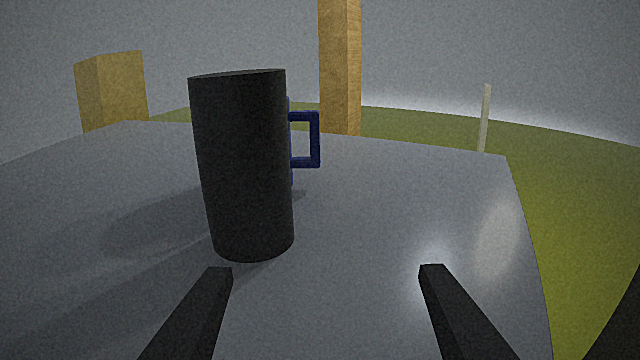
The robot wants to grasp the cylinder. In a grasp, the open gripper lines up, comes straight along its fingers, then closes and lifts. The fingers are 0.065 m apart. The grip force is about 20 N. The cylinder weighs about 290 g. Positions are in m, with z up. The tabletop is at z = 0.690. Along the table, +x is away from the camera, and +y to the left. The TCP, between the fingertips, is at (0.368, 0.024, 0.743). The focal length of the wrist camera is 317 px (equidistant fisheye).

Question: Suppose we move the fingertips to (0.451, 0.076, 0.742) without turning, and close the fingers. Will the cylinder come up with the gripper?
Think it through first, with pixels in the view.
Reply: Open fingertips: (185, 184) and (290, 183)
Their height above the table: 0.052 m
Way in: clear.
The fingers overlap it by 0.007 m from their tips.
They meet a corner or a slope.
That's too steep for friction to hold.
Answer: No

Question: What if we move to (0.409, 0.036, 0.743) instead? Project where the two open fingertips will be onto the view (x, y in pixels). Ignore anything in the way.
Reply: (228, 216) and (368, 214)

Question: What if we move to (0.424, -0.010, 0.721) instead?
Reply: (328, 237) and (445, 233)
